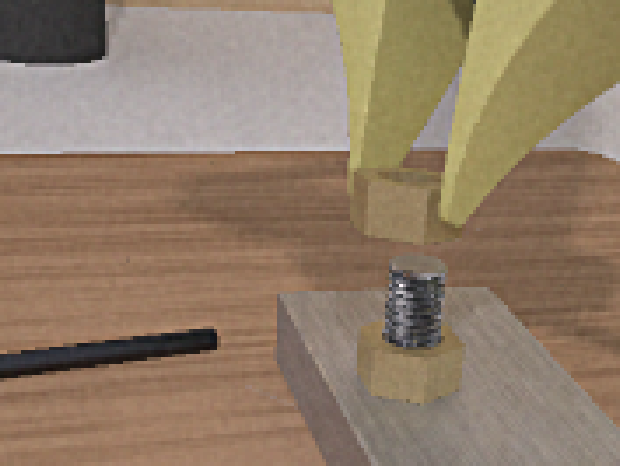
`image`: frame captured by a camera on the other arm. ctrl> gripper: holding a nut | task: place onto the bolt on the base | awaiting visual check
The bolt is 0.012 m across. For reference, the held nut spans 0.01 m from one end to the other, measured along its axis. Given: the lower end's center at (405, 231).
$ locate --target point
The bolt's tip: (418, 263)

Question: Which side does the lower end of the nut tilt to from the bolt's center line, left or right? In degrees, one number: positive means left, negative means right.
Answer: 0
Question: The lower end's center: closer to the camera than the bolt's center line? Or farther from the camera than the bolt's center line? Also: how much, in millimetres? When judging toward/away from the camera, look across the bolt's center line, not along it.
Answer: 4.3 mm closer
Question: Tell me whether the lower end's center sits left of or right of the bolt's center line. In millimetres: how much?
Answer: 3.1 mm left
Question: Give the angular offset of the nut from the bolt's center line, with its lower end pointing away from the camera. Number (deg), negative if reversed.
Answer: -6
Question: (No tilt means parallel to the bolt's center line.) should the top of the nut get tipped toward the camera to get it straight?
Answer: yes
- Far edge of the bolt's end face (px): (419, 253)
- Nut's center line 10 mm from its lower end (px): (410, 178)
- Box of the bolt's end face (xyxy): [389, 253, 447, 274]
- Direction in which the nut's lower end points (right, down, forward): [-0.10, 0.91, 0.41]
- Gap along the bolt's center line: 7.6 mm
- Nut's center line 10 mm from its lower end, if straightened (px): (409, 179)
